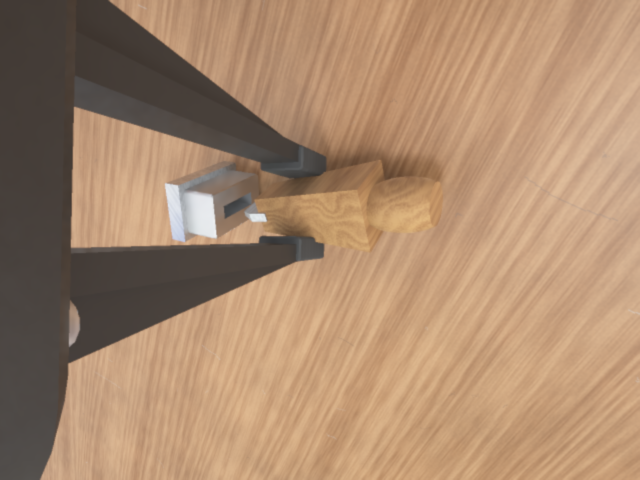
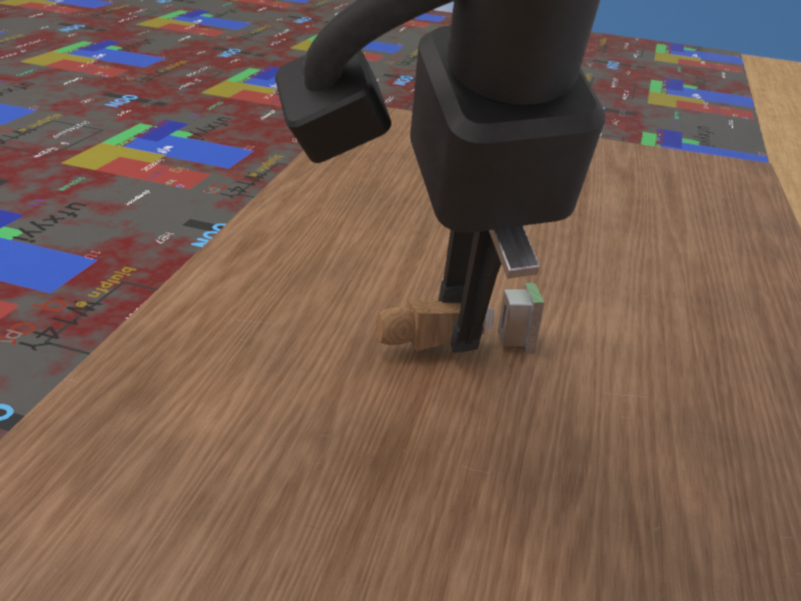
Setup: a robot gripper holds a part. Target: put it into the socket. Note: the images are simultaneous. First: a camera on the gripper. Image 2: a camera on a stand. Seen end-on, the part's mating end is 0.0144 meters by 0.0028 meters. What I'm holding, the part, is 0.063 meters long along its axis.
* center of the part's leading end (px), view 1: (251, 207)
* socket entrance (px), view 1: (238, 205)
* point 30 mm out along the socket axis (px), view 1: (315, 219)
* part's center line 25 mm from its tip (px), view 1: (315, 206)
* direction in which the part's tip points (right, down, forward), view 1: [-0.87, -0.01, 0.50]
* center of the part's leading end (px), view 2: (493, 317)
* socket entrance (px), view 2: (503, 317)
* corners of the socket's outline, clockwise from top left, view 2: (504, 302), (506, 307), (502, 333), (500, 328)
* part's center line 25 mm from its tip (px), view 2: (449, 321)
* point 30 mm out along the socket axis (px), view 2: (448, 317)
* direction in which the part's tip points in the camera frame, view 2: [0.96, -0.08, 0.28]
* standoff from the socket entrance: 5.7 mm
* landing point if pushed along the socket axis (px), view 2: (503, 317)
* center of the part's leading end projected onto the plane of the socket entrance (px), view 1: (238, 205)

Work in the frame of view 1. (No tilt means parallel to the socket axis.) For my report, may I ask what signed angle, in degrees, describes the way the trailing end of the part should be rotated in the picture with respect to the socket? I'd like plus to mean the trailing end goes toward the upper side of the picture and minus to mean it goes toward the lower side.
-9°

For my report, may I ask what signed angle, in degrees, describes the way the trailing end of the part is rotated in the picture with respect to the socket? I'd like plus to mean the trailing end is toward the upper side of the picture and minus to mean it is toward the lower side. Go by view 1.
+9°

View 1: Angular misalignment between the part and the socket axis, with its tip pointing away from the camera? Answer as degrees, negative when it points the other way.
5

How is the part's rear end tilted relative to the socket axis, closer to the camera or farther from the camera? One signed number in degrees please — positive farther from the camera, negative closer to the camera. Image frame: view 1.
-5

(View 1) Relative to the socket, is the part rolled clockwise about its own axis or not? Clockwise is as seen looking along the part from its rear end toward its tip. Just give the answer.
no

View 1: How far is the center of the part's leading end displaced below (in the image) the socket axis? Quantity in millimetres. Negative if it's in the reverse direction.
0.0

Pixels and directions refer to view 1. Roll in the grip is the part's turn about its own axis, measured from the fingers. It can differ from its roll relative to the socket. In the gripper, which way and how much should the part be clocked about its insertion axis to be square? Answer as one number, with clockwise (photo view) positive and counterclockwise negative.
31°
